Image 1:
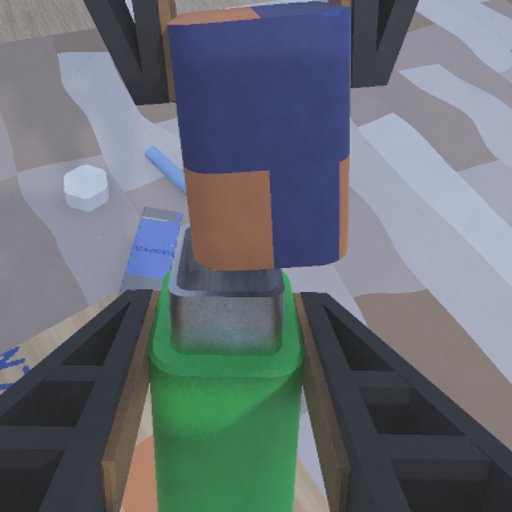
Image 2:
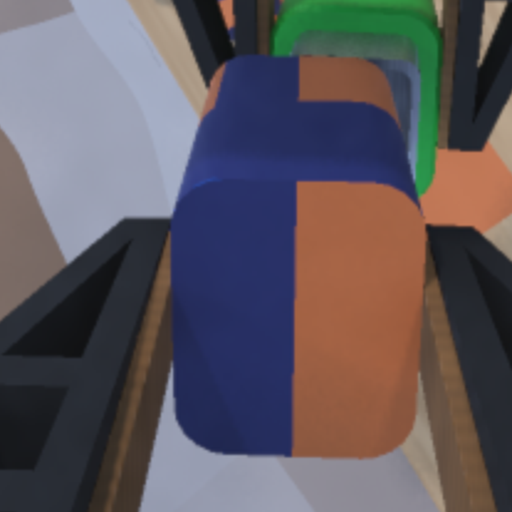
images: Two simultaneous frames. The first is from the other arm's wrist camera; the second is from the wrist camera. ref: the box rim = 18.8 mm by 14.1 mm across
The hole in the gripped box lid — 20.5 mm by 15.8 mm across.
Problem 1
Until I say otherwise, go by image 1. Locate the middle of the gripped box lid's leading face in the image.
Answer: x=264, y=221
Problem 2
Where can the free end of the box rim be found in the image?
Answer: x=226, y=254
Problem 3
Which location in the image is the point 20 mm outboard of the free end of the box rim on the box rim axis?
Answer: x=227, y=110
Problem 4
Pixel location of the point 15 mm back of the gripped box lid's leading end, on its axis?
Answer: x=258, y=111
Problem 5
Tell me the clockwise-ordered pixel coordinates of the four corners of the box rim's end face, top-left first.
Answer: x=181, y=221, x=272, y=222, x=286, y=297, x=165, y=296
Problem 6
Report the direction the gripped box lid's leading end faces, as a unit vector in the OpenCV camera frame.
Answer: [0.09, 0.94, 0.34]
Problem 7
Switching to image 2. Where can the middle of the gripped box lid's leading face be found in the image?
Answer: x=298, y=161
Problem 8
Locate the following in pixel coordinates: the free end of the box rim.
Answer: x=350, y=141
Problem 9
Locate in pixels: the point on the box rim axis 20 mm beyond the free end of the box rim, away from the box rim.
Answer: x=342, y=243
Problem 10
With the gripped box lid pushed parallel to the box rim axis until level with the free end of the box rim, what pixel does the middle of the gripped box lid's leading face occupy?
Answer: x=303, y=140
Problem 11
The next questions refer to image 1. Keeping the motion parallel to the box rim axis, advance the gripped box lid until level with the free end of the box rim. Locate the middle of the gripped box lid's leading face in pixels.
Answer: x=263, y=253
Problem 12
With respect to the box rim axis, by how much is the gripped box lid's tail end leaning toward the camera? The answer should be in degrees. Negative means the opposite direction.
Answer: +1
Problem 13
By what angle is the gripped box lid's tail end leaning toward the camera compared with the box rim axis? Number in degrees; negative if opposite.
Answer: +1
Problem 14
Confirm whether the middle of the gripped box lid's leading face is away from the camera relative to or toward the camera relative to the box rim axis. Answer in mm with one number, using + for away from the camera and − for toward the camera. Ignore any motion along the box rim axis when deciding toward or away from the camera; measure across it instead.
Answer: 0
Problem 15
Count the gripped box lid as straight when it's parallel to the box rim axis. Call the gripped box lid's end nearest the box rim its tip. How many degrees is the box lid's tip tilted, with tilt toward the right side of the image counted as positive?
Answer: 5°
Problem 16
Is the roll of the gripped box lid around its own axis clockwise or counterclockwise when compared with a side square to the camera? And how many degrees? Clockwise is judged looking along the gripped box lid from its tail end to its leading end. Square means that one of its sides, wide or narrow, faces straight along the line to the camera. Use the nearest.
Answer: Counterclockwise, 3°
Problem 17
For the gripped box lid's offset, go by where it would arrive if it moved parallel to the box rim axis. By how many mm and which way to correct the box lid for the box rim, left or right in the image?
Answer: 5 mm left
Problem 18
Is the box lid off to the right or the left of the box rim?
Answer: It's off to the right.
